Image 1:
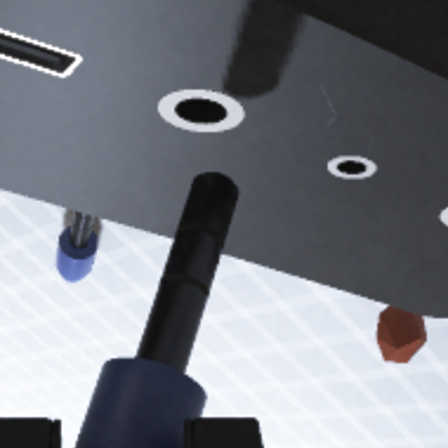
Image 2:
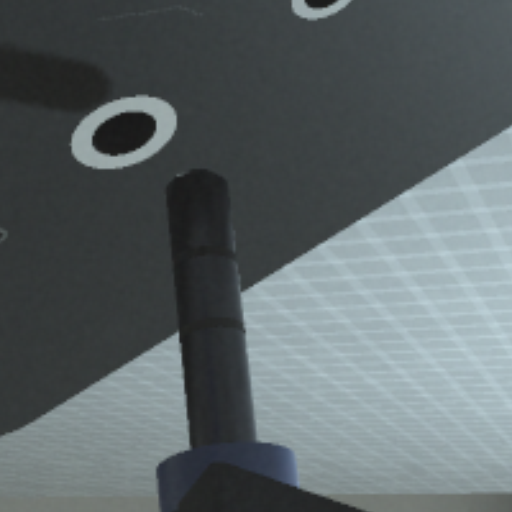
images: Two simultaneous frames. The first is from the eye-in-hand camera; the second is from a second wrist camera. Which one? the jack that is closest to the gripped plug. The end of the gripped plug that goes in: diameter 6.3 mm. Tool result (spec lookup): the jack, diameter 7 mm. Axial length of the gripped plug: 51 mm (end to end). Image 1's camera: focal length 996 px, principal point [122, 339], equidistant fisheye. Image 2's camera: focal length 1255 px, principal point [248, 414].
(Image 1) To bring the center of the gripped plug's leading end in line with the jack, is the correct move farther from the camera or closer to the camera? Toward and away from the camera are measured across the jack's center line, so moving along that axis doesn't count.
closer
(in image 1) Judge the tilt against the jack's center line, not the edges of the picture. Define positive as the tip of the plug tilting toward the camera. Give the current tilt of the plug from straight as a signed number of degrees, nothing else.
-9
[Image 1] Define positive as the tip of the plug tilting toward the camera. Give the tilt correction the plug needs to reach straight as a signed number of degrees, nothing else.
9
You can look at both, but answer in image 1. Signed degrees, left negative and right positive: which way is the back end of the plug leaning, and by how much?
-10°
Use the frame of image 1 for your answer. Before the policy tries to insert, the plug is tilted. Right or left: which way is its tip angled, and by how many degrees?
Right, 10 degrees
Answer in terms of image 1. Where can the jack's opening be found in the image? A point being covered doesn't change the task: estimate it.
[201, 111]
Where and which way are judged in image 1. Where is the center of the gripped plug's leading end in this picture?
[217, 182]
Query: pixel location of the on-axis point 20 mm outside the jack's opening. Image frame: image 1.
[187, 252]
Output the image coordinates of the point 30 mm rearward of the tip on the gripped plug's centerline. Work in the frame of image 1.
[154, 384]
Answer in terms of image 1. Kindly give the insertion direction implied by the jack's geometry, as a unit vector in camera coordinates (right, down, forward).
[0.11, -0.96, 0.27]
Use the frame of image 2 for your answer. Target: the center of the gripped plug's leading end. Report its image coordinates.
[196, 180]
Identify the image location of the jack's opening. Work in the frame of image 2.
[124, 133]
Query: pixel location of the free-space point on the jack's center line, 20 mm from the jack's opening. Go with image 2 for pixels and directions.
[185, 295]
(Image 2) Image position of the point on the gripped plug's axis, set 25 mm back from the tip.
[220, 413]
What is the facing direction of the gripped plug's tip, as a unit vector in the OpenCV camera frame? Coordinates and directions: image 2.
[-0.11, -0.94, 0.33]
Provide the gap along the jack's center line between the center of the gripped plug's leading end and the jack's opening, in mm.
8.1 mm
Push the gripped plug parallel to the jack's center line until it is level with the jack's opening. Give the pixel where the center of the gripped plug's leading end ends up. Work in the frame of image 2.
[171, 117]
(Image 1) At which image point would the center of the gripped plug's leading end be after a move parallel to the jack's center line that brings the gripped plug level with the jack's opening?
[222, 128]
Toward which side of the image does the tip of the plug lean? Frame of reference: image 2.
Right
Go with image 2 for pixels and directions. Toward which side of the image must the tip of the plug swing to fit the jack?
Left
